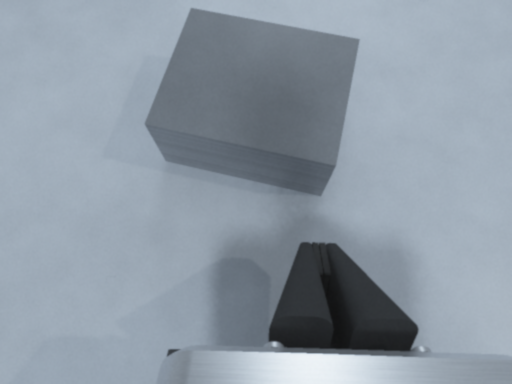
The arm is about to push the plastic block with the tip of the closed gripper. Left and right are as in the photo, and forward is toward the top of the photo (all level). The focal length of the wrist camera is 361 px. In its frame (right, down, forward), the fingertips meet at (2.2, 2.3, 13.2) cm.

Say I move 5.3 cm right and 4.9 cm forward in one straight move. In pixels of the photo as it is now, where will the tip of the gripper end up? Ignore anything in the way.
(439, 136)

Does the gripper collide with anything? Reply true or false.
false
